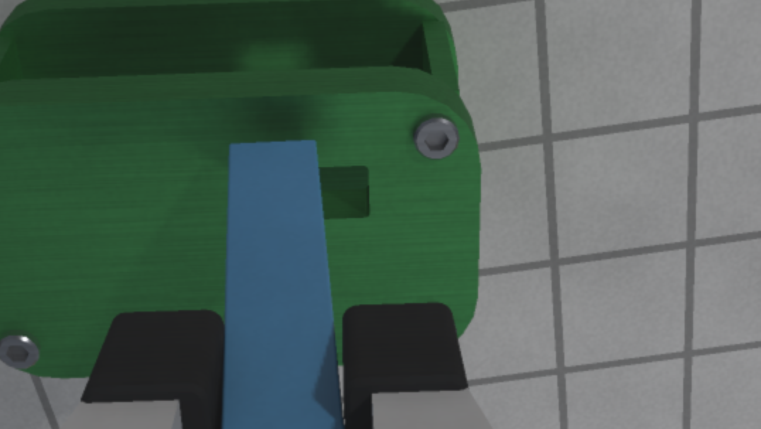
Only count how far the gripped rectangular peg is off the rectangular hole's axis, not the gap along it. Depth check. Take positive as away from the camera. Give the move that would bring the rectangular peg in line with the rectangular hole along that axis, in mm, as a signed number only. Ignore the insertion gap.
+6.0
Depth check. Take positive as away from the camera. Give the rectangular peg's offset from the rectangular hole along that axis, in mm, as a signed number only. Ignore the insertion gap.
-6.0
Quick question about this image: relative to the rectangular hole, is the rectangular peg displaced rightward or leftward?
It's displaced leftward.
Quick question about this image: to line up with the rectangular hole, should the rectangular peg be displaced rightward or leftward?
It should be displaced rightward.
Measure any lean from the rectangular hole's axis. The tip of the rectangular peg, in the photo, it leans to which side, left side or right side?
left
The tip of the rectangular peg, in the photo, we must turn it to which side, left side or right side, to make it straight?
right
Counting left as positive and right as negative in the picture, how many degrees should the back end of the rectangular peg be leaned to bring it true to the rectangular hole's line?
3°
